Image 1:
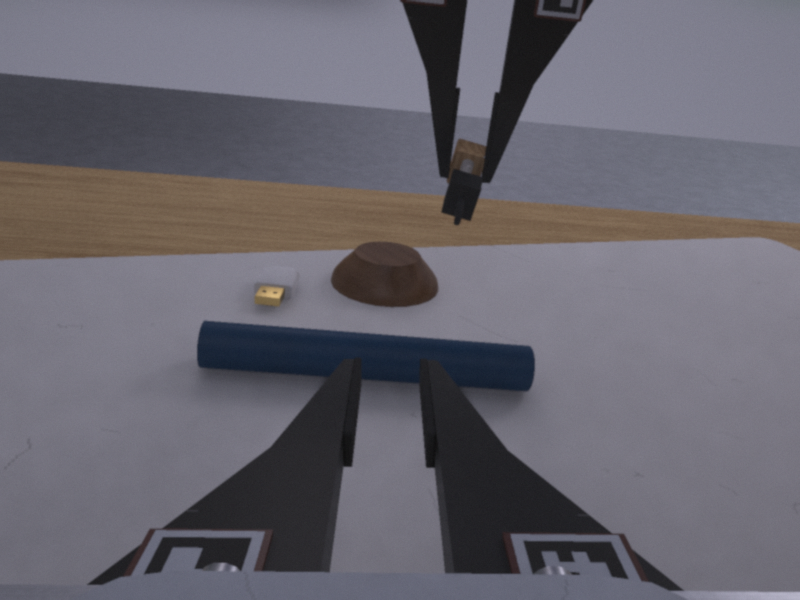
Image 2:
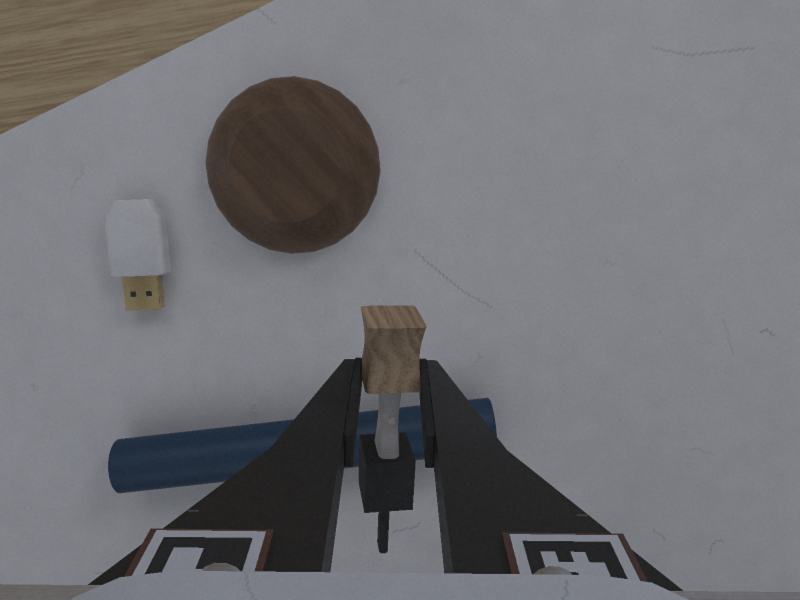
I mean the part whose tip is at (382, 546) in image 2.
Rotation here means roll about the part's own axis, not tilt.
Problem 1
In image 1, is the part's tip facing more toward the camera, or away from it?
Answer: Toward
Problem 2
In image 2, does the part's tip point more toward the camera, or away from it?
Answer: Away
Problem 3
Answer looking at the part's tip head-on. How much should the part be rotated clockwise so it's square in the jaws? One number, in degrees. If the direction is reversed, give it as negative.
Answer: -9
